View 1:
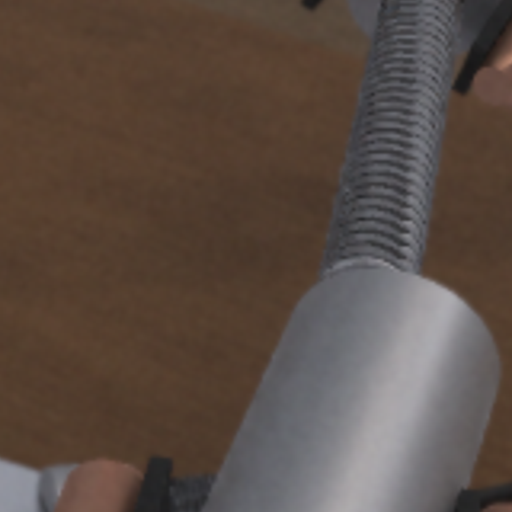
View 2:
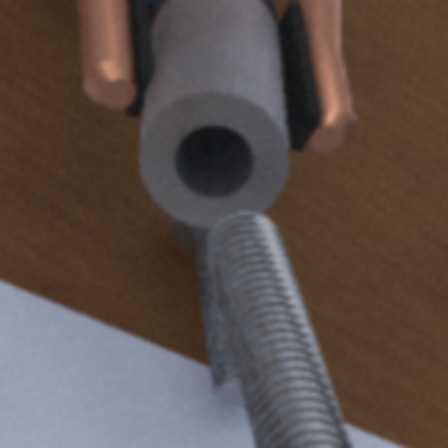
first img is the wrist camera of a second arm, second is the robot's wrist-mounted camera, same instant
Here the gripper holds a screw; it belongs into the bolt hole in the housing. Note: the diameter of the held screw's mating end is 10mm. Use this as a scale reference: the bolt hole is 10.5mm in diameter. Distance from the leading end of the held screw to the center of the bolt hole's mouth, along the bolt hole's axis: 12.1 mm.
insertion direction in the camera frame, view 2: [-0.05, -0.57, 0.82]
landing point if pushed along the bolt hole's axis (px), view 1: (332, 378)
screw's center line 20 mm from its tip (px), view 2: (268, 328)

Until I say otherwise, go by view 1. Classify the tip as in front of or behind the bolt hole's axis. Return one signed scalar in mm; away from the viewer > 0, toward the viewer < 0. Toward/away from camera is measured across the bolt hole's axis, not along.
5.2

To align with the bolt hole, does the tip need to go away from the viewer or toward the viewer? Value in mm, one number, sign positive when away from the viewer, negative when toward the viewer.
-5.2
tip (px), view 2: (243, 244)
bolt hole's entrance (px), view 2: (214, 162)
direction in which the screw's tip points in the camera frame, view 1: [-0.15, 0.66, -0.73]
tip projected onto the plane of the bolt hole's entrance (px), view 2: (242, 200)
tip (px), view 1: (364, 300)
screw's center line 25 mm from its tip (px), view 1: (393, 149)

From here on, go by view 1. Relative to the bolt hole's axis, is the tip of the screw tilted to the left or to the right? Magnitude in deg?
8° right

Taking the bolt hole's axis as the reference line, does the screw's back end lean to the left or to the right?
left
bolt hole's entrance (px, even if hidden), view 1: (392, 357)
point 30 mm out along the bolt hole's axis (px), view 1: (462, 174)

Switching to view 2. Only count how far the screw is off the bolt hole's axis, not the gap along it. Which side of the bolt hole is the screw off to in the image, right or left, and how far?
Right, 3.7 mm
